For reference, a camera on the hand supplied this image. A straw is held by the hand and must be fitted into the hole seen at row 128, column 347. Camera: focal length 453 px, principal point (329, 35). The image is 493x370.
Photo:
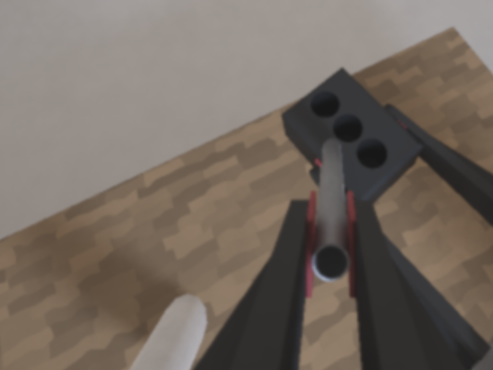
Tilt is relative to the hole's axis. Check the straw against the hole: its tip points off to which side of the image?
Left
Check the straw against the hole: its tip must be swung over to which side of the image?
Right
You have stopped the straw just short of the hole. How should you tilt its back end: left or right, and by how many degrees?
Left, 2°
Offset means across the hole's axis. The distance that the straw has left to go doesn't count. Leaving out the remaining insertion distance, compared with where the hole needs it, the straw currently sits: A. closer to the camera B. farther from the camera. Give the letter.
A
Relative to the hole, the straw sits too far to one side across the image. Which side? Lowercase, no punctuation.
left
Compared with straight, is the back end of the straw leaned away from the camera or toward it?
Toward the camera
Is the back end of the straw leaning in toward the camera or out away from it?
toward
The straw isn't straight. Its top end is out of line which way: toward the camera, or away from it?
toward
